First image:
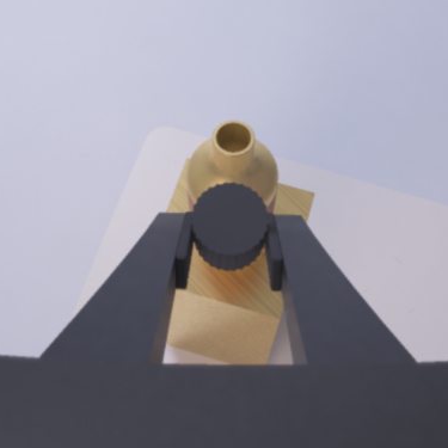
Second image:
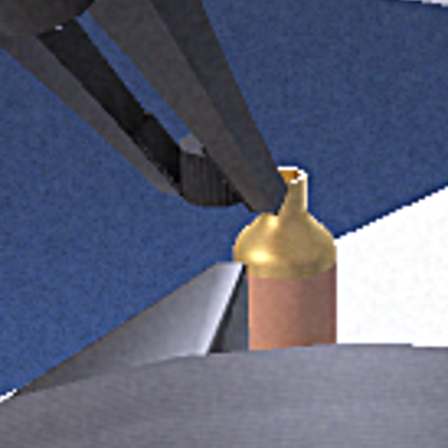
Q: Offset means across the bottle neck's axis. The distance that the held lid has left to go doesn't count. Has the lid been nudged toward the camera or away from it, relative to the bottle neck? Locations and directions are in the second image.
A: Toward it
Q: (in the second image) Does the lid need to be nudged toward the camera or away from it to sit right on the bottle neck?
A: Away from it
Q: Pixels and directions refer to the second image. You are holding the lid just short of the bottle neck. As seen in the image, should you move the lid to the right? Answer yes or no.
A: Yes
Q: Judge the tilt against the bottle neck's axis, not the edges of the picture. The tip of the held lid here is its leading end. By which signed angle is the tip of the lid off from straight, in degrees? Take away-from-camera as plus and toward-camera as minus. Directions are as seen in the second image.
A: +4°
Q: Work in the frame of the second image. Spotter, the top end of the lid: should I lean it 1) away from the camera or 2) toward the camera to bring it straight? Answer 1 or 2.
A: 1
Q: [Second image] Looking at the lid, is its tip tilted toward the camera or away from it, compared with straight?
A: away
